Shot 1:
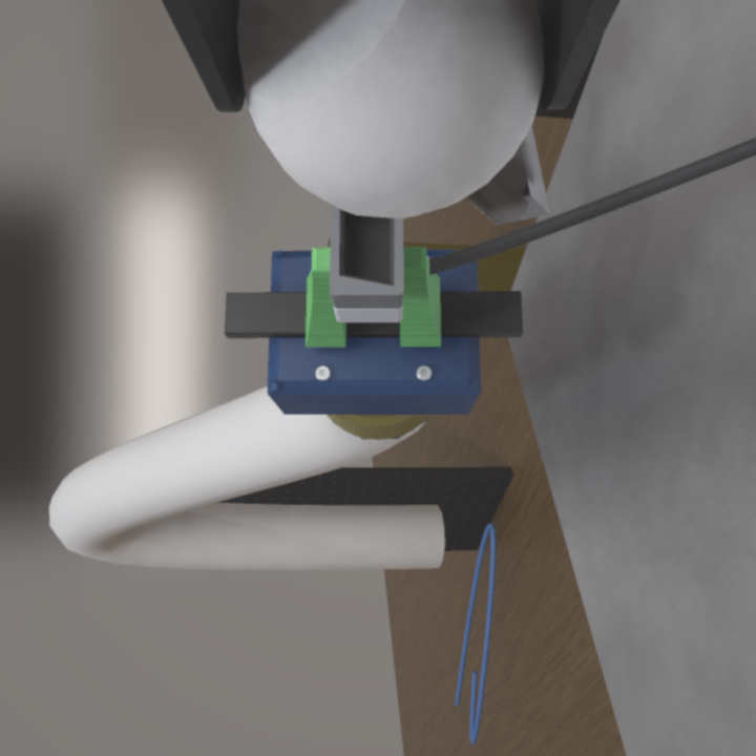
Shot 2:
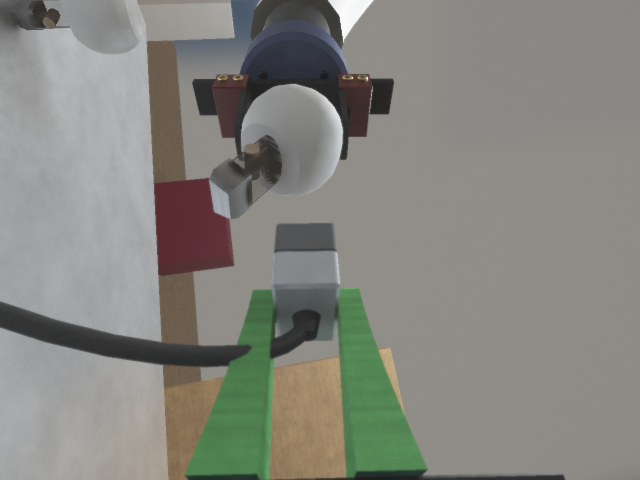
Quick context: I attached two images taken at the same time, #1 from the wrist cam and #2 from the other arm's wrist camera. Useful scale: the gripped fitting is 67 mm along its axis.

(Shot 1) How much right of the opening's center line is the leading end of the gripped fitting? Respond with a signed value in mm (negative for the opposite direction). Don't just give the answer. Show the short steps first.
Tip at [522, 184], opening at [366, 238]
Gap along the axis ≈ 29.5 mm
Pushed straight in, it lands at [501, 240]
Its miss has a component of 134.2 px right
Scale that way ≈ 4.01 px/mm
Offset = 134.2 / 4.01 = 33.5 mm
Answer: 33.5

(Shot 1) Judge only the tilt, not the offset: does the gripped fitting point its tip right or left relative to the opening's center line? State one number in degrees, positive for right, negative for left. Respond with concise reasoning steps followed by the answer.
Tip at [522, 184]
50 mm back along its center line: [388, 52]
If it were straight, that would be at [580, 22]
The difference has a component of 184.4 px left
At about 6.62 px/mm, that's 184.4 / 6.62 = 27.9 mm
Its tail end leans asin(27.9 / 50) = 34° that way, so its tip points right
Answer: 34

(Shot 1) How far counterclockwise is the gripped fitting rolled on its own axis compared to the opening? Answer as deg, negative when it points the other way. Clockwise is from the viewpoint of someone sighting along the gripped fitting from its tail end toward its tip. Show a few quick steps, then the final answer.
Across its tip, its midline runs from [502, 193] to [542, 175]
Matched to the opening, that would run from [502, 190] to [542, 178]
So it's rolled about 8° counterclockwise
Answer: 8

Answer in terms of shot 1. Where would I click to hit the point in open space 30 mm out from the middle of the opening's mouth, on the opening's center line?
[362, 181]

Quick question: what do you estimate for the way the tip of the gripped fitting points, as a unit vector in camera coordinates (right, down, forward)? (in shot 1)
[0.57, 0.21, 0.79]

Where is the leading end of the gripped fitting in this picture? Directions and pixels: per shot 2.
[220, 201]

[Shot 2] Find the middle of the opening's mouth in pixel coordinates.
[306, 255]

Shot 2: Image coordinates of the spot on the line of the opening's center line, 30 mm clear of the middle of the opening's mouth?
[305, 198]

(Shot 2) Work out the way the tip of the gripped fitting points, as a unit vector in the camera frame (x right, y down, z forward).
[-0.54, 0.62, -0.57]

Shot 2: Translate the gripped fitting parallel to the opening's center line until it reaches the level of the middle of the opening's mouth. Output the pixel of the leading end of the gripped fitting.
[206, 258]

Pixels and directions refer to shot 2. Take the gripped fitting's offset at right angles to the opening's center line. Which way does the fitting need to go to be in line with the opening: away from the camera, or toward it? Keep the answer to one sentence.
It needs to go toward the camera.
